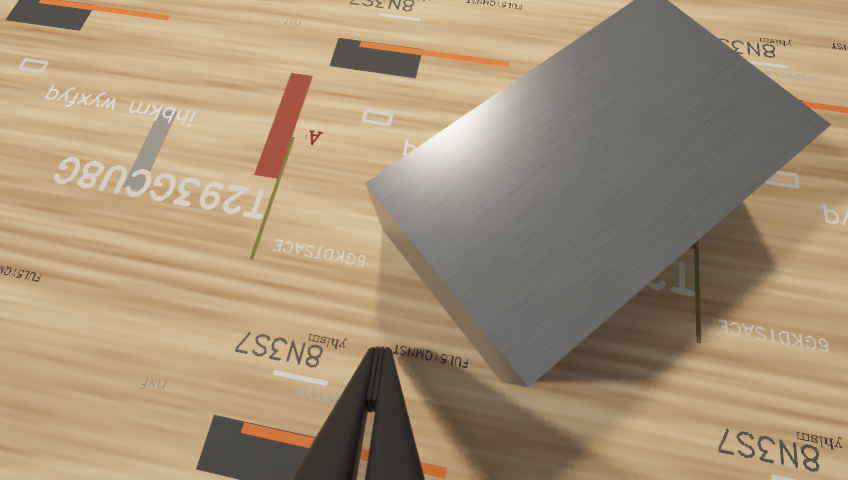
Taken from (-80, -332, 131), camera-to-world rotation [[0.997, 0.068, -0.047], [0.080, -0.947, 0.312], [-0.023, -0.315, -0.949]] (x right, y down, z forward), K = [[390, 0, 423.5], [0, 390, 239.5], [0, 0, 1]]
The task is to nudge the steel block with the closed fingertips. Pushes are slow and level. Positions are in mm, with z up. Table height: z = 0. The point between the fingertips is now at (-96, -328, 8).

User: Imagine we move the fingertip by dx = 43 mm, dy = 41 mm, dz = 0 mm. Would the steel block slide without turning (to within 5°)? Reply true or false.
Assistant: true

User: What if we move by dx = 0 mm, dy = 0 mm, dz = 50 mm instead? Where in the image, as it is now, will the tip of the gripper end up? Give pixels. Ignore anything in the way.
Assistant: (345, 341)

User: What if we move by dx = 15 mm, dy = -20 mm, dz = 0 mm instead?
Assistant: (423, 430)
